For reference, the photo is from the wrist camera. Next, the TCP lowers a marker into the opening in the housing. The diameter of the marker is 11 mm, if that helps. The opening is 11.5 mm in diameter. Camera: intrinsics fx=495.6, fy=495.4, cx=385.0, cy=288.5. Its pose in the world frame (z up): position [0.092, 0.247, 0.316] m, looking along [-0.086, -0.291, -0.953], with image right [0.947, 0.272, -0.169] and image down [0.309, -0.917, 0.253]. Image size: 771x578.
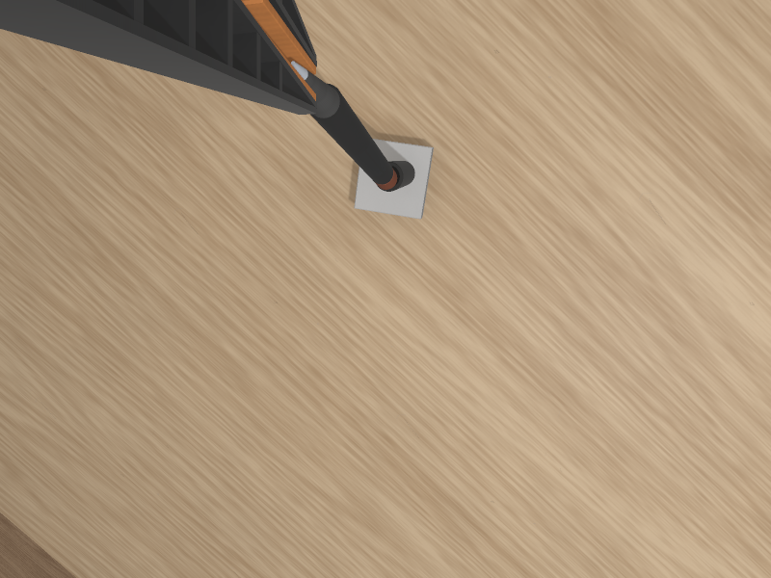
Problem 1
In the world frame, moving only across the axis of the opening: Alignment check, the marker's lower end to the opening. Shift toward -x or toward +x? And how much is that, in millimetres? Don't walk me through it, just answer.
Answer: 0.1 mm +x
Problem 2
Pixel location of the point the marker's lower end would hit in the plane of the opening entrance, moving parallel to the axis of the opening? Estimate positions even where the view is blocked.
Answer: [387, 178]
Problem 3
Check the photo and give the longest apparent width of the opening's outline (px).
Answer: 23
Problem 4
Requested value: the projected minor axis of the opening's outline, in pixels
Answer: 22
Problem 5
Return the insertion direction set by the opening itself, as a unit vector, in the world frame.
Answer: [0.00, 0.00, -1.00]
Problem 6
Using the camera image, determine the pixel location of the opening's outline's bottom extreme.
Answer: [388, 188]
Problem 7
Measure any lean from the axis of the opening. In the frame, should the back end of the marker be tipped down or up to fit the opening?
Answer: down
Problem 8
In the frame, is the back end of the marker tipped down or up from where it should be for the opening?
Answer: up
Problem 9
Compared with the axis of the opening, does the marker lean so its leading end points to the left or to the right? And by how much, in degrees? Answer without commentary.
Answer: 1° right
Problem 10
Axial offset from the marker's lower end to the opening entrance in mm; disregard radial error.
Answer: Can't tell exactly when looking along the axis: about 0 to 20 mm. A look from the side would help.
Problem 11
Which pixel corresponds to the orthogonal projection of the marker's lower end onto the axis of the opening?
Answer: [387, 176]
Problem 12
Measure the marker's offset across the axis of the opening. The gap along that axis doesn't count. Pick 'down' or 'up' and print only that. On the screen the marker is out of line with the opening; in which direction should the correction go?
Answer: up
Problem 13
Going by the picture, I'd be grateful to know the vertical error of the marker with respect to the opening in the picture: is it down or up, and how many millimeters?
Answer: Down, 1.1 mm
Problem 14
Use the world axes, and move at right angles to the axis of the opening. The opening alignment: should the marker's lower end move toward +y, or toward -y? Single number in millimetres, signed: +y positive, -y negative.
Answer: 1.2
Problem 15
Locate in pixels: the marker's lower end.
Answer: [386, 179]
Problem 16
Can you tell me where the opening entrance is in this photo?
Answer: [388, 176]
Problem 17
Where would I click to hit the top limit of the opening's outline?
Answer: [388, 164]
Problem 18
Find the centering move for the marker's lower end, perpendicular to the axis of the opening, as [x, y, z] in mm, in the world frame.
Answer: [0.1, 1.2, 0.0]
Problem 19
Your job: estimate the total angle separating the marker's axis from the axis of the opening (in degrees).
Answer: 15
